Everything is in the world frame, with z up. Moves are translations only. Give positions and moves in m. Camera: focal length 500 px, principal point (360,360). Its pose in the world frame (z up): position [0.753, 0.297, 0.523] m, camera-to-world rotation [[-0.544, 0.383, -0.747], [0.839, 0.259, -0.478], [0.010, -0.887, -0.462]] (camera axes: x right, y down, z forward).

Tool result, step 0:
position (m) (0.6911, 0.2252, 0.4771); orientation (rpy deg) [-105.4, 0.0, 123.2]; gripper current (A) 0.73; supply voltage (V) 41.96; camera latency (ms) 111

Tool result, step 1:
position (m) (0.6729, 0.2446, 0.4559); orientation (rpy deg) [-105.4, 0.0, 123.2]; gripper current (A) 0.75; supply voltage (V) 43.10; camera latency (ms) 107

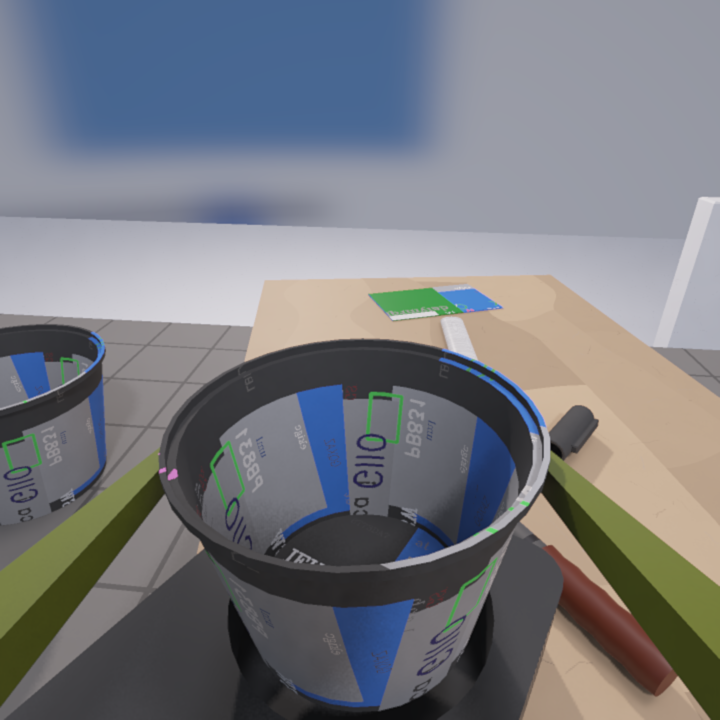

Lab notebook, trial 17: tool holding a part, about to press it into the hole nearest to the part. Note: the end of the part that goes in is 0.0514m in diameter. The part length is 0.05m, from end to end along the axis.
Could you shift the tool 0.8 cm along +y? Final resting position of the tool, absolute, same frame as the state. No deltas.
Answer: (0.6729, 0.2526, 0.4559)

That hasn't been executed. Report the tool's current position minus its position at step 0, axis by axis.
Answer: (-0.0182, 0.0194, -0.0212)
